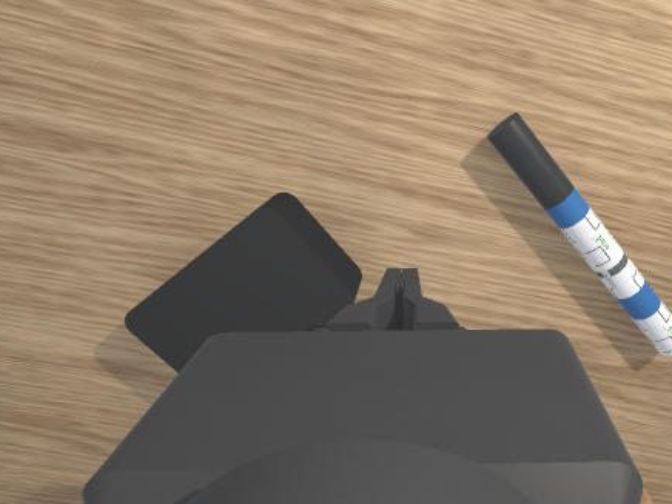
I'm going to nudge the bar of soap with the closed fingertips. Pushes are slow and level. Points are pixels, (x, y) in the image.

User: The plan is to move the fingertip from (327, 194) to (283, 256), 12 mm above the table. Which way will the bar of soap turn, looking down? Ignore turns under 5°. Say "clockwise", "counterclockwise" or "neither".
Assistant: neither

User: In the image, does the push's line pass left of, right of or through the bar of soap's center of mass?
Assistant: Through it

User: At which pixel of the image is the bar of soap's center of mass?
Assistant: (250, 298)
